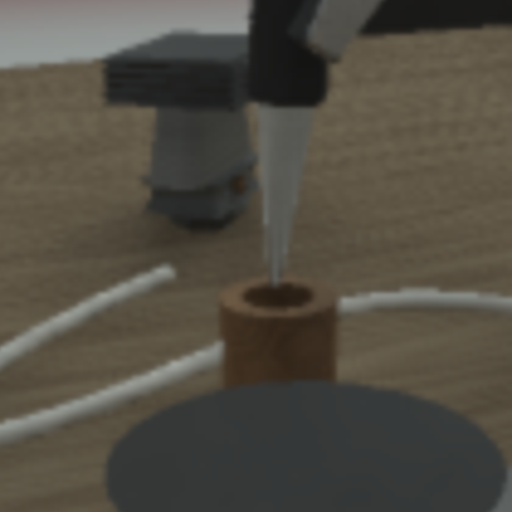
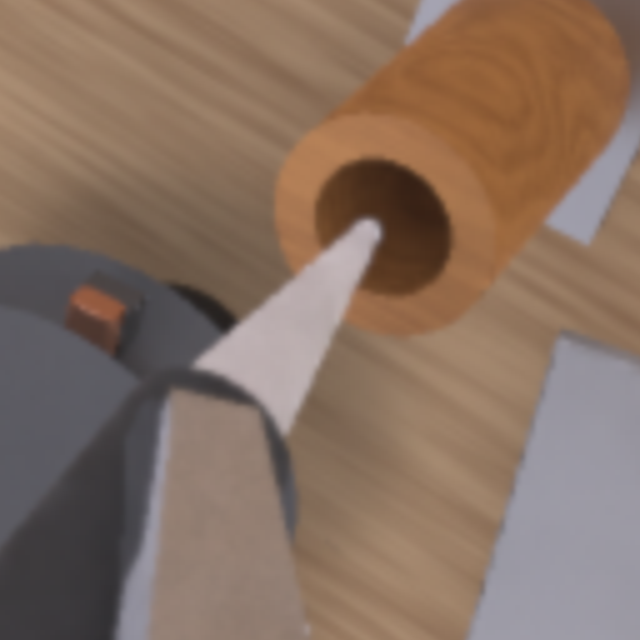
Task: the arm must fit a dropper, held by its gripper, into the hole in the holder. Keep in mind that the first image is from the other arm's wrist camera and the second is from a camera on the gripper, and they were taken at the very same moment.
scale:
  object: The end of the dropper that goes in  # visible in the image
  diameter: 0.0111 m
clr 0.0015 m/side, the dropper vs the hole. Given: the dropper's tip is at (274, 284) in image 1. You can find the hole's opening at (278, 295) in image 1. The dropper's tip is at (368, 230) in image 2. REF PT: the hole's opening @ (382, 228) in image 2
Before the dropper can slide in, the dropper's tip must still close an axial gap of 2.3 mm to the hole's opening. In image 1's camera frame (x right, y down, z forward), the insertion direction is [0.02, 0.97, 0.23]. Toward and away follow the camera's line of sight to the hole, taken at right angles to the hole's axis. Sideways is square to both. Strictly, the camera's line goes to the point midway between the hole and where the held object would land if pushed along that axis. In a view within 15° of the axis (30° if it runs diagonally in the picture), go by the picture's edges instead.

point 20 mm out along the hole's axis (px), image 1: (277, 194)
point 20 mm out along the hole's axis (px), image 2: (288, 324)
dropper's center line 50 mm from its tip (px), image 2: (131, 542)
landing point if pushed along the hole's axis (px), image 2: (378, 220)
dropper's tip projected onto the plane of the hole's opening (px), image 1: (274, 295)
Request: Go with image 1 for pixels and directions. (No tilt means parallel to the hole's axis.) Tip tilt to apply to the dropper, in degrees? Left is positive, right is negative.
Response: -4°
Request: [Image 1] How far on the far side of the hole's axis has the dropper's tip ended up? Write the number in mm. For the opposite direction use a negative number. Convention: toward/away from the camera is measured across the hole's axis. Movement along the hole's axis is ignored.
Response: 0.3
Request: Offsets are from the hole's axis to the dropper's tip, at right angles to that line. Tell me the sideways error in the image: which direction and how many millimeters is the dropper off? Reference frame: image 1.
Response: Left, 0.8 mm
